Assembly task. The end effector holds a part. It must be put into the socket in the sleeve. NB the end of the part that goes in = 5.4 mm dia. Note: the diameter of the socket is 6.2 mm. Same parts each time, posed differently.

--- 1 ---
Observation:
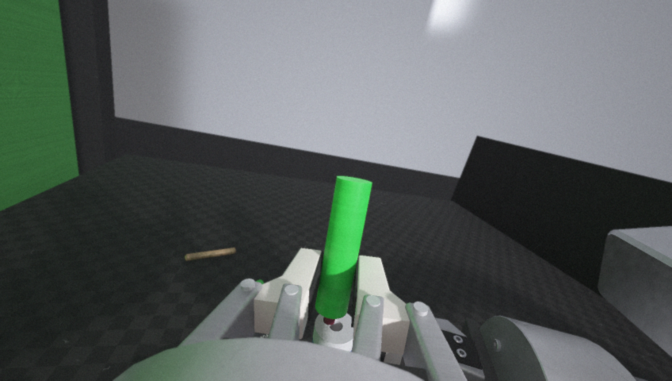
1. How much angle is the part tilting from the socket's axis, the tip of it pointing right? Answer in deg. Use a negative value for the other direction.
0
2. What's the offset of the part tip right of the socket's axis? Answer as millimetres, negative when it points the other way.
-3.5
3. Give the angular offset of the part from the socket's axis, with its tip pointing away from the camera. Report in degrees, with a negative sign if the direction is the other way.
-8
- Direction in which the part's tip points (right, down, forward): [-0.16, 0.97, 0.17]

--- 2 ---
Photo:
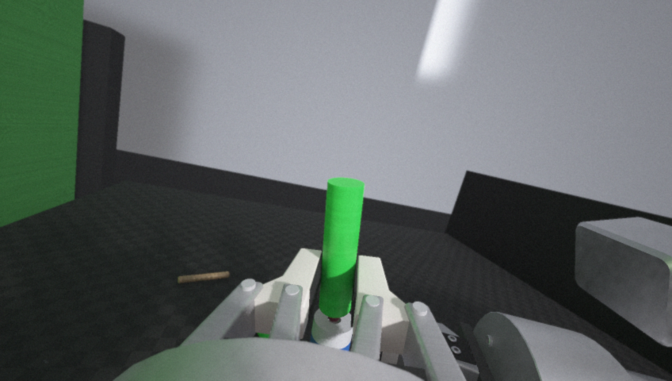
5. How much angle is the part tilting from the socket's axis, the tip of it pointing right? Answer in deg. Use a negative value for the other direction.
4
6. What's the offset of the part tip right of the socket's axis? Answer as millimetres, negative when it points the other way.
-0.3
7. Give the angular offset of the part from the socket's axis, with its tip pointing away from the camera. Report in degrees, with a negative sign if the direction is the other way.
8
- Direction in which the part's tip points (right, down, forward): [-0.08, 0.95, 0.29]

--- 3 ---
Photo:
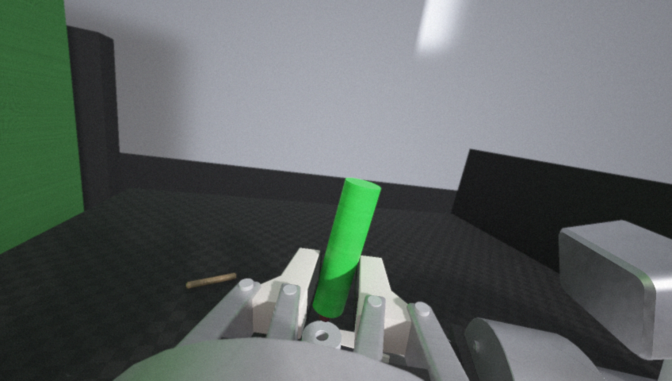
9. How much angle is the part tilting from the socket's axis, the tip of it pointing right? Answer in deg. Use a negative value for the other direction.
-10
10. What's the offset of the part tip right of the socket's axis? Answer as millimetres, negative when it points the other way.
0.5
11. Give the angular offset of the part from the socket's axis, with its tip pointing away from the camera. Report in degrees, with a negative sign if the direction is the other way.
1
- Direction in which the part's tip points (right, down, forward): [-0.25, 0.94, 0.24]

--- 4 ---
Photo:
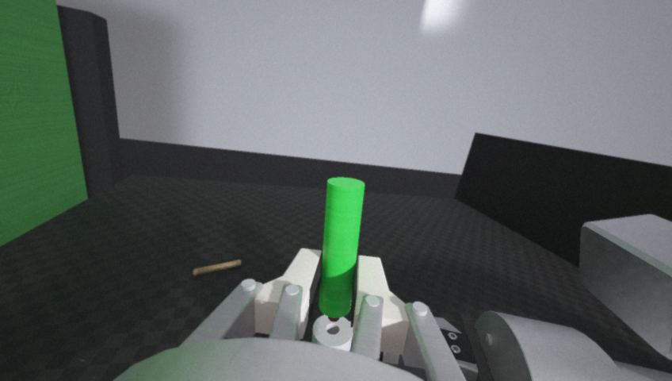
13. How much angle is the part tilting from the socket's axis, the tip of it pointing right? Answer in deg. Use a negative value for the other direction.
0
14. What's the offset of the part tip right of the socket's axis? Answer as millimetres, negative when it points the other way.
0.0
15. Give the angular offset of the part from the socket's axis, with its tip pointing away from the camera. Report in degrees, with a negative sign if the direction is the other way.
0
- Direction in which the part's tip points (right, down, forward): [-0.08, 0.95, 0.29]

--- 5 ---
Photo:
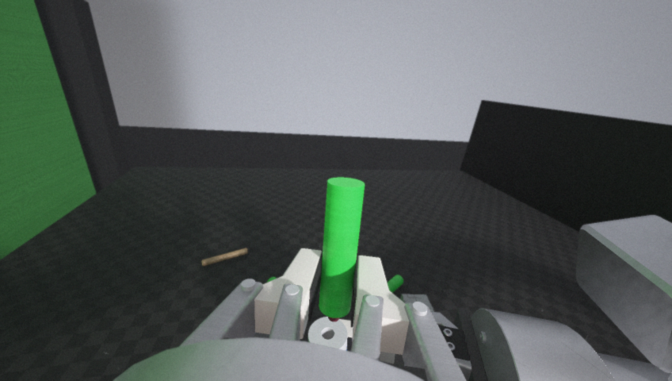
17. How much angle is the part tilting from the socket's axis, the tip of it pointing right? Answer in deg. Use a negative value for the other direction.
-4
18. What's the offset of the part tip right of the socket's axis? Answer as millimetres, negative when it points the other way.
2.8
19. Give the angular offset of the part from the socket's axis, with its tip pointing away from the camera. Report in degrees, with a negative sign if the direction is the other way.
-6
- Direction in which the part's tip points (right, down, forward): [-0.08, 0.95, 0.29]

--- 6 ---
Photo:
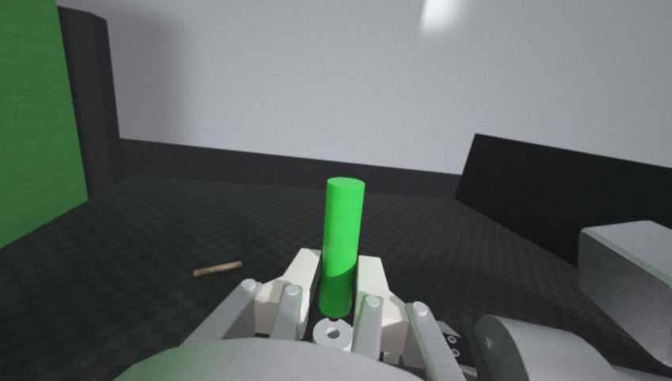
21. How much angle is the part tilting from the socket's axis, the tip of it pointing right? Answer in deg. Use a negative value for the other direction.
0
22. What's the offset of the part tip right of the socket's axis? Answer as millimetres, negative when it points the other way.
-0.3
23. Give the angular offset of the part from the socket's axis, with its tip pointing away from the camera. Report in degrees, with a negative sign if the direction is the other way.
0
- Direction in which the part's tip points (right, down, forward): [-0.08, 0.95, 0.29]

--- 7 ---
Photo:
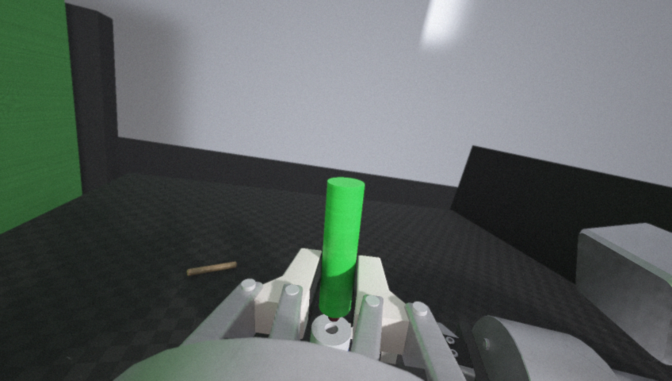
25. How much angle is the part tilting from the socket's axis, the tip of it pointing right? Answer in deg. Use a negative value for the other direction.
2
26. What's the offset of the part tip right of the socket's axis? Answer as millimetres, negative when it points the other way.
0.3
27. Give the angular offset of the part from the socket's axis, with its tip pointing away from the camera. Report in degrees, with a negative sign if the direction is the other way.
2
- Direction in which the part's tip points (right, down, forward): [-0.08, 0.95, 0.29]

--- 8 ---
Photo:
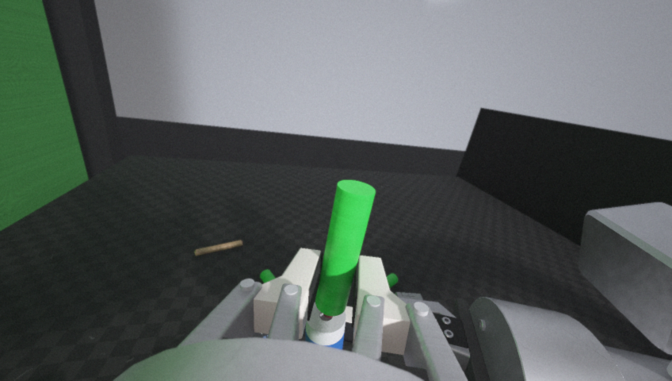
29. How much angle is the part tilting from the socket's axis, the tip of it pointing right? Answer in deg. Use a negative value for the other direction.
-6
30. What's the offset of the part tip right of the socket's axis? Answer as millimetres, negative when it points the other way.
1.1
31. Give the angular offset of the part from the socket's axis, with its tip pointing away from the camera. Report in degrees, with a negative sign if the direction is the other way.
0
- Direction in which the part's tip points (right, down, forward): [-0.17, 0.91, 0.38]
